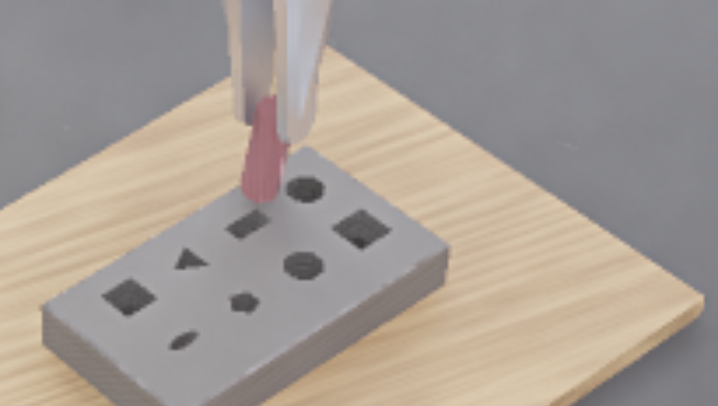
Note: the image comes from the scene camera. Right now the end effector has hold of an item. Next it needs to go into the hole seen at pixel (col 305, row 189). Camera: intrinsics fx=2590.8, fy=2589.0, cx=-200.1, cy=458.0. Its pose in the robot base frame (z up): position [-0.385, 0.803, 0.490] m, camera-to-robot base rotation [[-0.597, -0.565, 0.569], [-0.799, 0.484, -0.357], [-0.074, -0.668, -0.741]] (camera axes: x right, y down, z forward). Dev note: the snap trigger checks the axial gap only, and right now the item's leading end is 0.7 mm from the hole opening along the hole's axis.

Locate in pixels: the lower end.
(259, 188)
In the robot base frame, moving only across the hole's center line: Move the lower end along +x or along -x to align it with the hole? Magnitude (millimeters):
-x, 7.5 mm
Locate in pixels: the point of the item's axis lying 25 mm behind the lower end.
(274, 119)
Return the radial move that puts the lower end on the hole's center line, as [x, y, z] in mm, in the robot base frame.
[-7.5, -9.1, 0.0]
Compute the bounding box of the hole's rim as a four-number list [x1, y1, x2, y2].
[285, 176, 324, 202]
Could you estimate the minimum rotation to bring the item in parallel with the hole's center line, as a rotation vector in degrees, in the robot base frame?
[-1, 7, 0]
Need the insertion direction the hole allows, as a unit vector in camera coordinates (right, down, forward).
[0.07, 0.67, 0.74]
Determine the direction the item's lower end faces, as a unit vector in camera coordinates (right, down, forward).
[-0.01, 0.61, 0.79]
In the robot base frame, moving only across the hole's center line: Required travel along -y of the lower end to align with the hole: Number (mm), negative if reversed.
9.1
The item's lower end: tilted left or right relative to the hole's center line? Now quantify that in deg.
left, 6°
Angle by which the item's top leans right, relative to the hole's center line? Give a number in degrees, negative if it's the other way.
6
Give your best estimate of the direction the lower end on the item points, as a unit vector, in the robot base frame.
[0.11, 0.02, -0.99]
